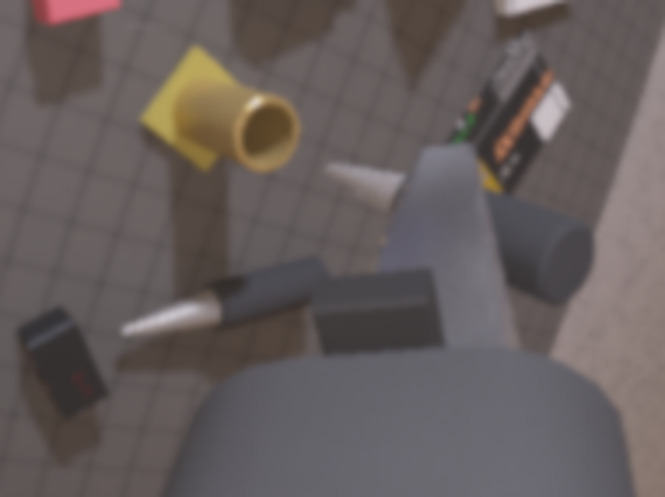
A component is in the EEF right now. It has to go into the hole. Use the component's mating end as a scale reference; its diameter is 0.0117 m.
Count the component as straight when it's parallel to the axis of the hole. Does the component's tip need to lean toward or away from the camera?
It needs to lean toward the camera.
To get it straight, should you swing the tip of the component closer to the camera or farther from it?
closer
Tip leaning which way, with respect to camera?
Away from the camera.
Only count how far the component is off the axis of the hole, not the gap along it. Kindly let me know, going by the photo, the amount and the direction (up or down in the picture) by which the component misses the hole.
Down, 2.9 mm
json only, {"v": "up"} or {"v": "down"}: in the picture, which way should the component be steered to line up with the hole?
{"v": "up"}
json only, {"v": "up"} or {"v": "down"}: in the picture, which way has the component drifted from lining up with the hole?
{"v": "down"}
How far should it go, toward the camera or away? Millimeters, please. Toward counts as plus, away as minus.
+2.1 mm
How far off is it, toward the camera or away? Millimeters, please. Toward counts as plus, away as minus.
-2.1 mm
